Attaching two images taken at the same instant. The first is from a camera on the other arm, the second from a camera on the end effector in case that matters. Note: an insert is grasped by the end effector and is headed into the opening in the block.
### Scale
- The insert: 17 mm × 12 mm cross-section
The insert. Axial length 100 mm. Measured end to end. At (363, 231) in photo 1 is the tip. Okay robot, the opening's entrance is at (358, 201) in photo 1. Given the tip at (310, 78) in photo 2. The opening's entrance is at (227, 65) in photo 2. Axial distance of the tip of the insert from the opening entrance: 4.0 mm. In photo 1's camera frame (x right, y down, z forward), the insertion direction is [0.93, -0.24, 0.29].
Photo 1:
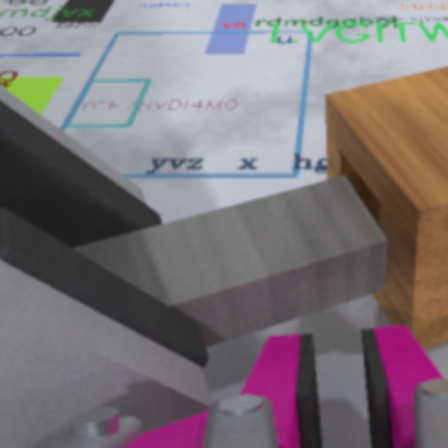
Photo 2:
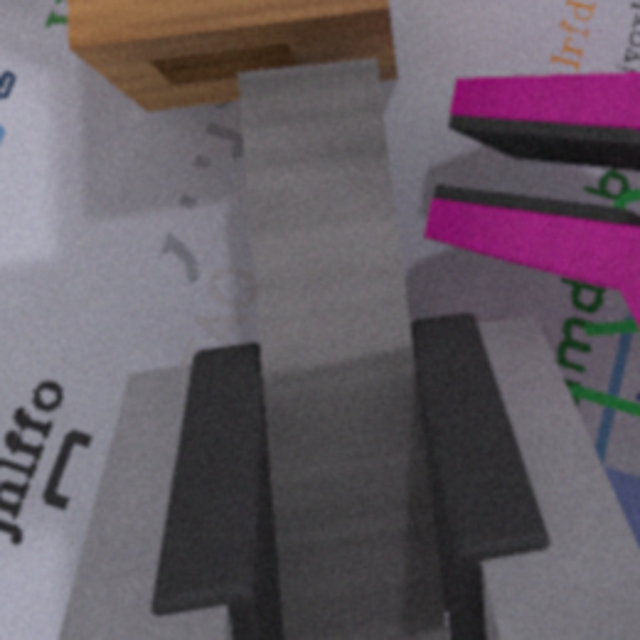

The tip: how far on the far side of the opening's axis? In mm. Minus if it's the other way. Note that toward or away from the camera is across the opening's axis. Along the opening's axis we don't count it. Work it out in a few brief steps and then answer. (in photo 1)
Photo 1: tip at (363, 231), opening at (358, 201)
Photo 2: tip at (310, 78), opening at (227, 65)
Let g be the gap along the axis, d the offset away from photo 1's camera, and s the offset downward in photo 1
s ≈ 5.4 mm
In photo 1 it looks 0.6 mm out along the axis: 0.95 g + 0.32 d - 0.01 s = 0.6
In photo 2 it looks 10.2 mm across the axis (right is positive): -0.61 d + 0.79 s = 10.2
Solving: g = 4.0 mm, d = -9.7 mm
=> -9.7

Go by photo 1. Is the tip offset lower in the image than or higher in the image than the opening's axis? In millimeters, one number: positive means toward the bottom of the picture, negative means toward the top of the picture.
5.4

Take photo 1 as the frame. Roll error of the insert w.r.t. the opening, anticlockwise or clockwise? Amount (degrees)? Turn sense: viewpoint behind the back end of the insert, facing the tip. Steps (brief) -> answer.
Across its tip, its midline runs from (343, 200) to (385, 266)
Matched to the opening, that would run from (343, 203) to (385, 263)
So it's rolled about 4° clockwise
=> 4° clockwise
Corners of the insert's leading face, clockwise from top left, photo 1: (344, 175), (387, 240), (383, 290), (343, 224)
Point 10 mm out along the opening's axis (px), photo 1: (308, 215)
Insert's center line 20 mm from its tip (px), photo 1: (252, 264)
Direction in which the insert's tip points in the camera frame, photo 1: [0.93, -0.24, 0.29]
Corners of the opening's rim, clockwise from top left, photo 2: (147, 60), (287, 42), (300, 69), (172, 85)
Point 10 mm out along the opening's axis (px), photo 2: (233, 138)
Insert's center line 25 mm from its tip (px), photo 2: (330, 275)
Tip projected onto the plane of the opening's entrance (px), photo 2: (307, 48)
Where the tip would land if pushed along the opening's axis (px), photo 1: (384, 225)
